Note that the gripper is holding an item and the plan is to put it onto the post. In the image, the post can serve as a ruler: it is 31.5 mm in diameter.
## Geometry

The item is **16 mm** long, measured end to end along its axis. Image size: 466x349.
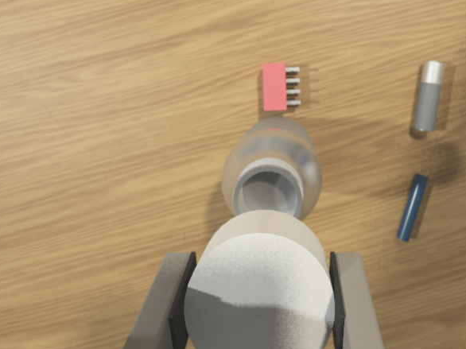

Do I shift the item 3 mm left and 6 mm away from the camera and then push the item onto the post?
No. That move goes the wrong way. Shift the item 3 mm left and 6 mm towards the camera. Then slide it straight on.
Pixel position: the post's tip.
[267, 200]
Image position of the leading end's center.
[264, 273]
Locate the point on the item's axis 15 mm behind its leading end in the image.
[259, 306]
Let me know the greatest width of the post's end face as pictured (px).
69 px
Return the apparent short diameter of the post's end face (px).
69 px
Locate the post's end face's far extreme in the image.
[262, 235]
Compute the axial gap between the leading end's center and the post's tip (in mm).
45 mm
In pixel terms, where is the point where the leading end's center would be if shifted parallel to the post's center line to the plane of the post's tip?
[272, 214]
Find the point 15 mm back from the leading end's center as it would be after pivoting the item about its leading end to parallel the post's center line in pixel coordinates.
[259, 306]
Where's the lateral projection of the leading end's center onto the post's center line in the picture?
[257, 252]
